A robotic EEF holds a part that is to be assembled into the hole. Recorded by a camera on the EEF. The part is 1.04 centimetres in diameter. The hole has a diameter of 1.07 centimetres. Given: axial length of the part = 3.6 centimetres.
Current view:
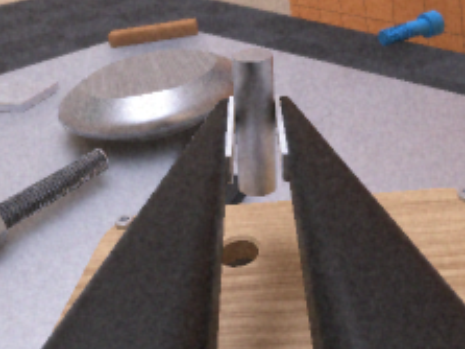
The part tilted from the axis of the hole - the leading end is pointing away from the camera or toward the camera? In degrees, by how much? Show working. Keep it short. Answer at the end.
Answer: Leading end at [257, 185]
30 mm back along its center line: [253, 77]
If it were straight, that would be at [241, 77]
The difference has a component of 1.2 px toward the camera
At about 1.38 px/mm, that's 1.2 / 1.38 = 0.9 mm
Its back end leans asin(0.9 / 30) = 2° that way, so its leading end points away from the camera
So: away, 2°
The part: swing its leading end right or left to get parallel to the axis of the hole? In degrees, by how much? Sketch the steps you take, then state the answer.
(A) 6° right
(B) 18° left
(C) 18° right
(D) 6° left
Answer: Leading end at [257, 185]
30 mm back along its center line: [253, 77]
If it were straight, that would be at [241, 77]
The difference has a component of 11.9 px right
At about 3.93 px/mm, that's 11.9 / 3.93 = 3.0 mm
Its back end leans asin(3.0 / 30) = 6° that way, so its leading end points left
So: A
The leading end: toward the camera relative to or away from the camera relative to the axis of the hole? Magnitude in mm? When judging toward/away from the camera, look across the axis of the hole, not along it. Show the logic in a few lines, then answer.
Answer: Leading end at [257, 185], hole at [238, 250]
Gap along the axis ≈ 16.9 mm
Pushed straight in, it lands at [266, 242]
Its miss has a component of 2.6 px away from the camera
Scale that way ≈ 2.44 px/mm
Offset = 2.6 / 2.44 = 1.1 mm
So: away, 1.1 mm
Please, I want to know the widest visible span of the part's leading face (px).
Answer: 39 px
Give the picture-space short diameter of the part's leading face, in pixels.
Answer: 22 px
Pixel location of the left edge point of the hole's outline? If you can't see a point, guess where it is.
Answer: [218, 254]
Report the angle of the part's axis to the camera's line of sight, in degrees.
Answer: 58°
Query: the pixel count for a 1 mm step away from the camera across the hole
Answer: 2.5
